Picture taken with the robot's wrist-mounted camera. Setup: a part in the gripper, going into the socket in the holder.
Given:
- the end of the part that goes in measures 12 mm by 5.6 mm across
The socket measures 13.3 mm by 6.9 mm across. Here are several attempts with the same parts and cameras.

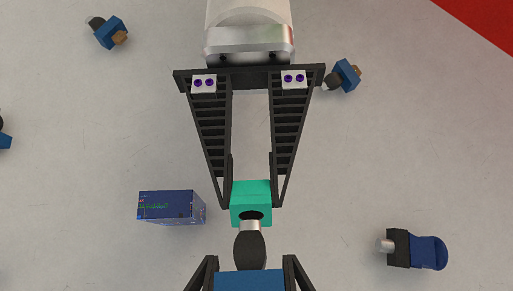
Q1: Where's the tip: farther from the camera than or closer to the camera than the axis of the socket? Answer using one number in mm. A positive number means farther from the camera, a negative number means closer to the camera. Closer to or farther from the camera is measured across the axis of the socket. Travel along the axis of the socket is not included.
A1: -1.4
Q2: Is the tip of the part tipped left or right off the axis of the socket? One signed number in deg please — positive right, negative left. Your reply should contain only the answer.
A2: -2
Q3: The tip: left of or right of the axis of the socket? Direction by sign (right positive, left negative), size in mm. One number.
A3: -0.5
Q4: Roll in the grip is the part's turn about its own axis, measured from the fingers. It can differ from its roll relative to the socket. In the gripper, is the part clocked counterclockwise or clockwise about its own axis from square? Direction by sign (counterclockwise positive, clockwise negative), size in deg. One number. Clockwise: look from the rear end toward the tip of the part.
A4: 3
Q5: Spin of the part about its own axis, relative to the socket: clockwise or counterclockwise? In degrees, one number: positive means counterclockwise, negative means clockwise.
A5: 2
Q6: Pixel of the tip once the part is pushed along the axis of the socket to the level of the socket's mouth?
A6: (250, 213)

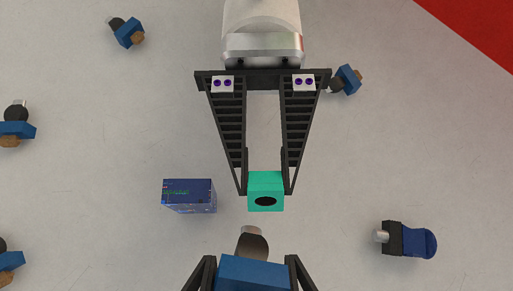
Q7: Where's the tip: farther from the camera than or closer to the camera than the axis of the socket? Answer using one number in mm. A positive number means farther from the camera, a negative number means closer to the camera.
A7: -1.1
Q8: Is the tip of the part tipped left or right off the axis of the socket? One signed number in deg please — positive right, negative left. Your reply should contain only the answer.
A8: 0
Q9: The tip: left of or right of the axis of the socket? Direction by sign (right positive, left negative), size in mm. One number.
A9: -8.4
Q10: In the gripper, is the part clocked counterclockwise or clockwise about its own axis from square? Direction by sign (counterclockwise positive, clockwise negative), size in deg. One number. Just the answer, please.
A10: -15
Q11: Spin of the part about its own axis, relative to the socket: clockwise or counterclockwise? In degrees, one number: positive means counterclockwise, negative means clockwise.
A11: -15
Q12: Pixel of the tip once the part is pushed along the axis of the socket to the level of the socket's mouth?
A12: (252, 200)

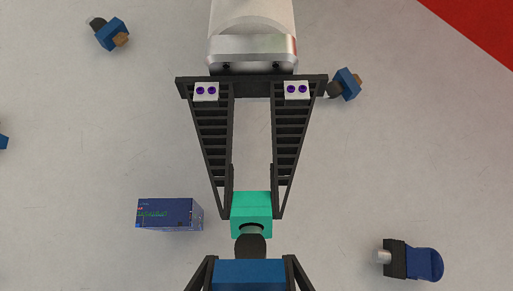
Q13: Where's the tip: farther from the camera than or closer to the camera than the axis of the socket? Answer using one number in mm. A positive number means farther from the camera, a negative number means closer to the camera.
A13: 0.0
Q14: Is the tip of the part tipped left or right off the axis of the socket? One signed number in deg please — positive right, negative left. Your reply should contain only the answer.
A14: 0
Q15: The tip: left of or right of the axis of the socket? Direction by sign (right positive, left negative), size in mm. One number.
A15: 0.0
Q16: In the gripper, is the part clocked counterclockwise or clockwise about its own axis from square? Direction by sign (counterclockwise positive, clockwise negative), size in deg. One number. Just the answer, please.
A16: 0
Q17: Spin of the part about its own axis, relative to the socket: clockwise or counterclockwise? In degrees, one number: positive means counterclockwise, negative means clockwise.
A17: 0
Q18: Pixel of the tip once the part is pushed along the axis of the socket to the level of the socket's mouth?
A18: (251, 227)

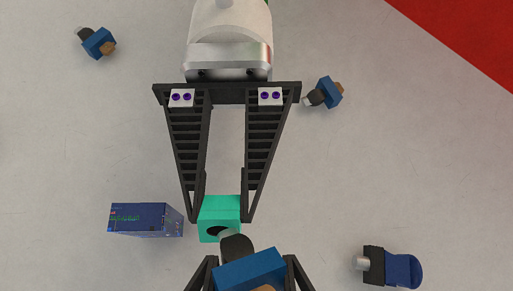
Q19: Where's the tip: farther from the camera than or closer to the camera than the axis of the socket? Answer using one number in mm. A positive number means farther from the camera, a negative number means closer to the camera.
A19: -2.4
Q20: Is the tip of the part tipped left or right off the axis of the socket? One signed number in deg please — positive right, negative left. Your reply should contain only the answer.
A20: -24
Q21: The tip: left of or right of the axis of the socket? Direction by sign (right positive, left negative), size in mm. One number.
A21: 4.5
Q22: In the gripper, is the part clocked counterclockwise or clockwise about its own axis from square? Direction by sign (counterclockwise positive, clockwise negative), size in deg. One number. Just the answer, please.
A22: 0
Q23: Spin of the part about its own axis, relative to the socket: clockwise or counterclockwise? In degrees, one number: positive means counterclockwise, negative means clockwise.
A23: 0
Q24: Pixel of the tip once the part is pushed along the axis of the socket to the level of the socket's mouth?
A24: (227, 229)
